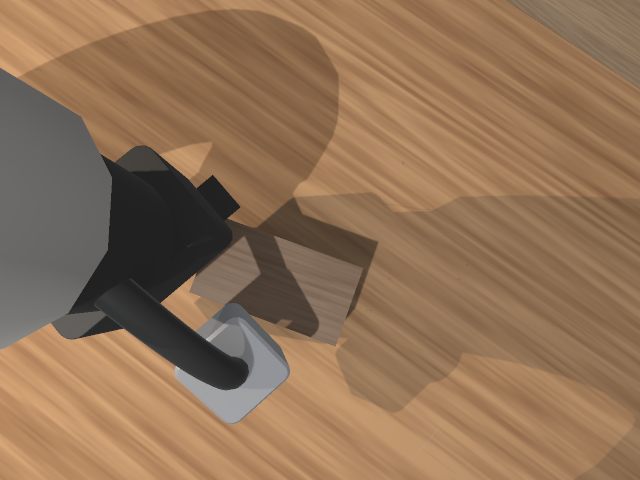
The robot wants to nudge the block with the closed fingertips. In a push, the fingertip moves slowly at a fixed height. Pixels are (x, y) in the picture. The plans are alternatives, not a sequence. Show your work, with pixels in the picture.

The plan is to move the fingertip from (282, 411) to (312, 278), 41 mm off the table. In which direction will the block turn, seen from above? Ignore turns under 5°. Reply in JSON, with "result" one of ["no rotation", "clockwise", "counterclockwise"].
Center of mass: (280, 280)
Looking along the push, its line passes 20 mm right of the center of mass.
Pushing on the right turns it counterclockwise.
Answer: {"result": "counterclockwise"}

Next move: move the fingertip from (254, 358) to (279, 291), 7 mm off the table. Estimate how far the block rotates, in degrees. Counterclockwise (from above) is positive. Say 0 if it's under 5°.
Center of mass: (280, 280)
Looking along the push, its line passes 1 mm right of the center of mass.
That leaves almost no lever to turn it.
Answer: 0
